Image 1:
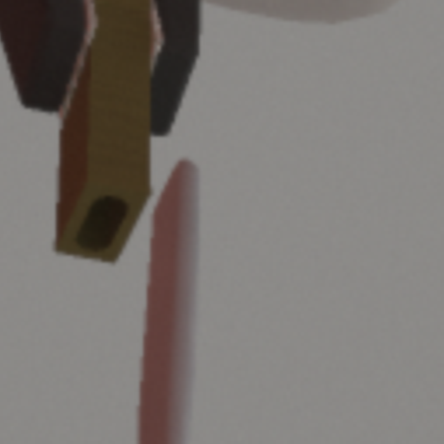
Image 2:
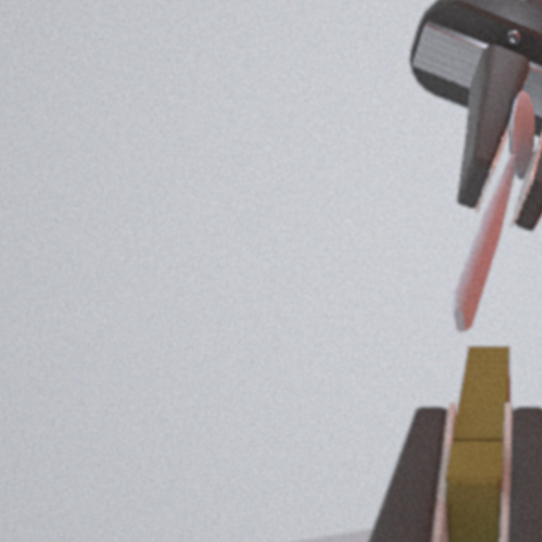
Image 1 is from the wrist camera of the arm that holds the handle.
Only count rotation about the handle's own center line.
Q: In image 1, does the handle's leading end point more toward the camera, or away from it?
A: Away
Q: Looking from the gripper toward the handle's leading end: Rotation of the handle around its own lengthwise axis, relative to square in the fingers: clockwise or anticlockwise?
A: Clockwise
